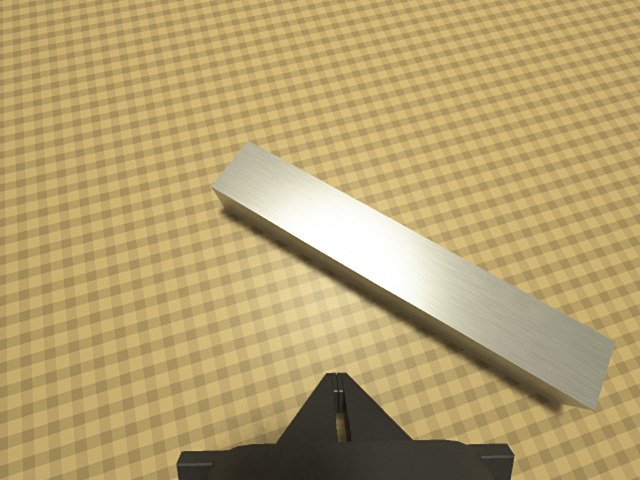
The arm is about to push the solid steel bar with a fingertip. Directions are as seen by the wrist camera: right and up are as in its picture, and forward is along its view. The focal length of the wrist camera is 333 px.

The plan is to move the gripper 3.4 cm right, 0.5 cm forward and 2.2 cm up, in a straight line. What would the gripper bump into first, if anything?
Nothing

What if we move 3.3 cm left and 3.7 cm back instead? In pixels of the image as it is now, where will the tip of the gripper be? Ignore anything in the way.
(257, 422)

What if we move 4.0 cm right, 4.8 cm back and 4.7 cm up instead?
(452, 311)
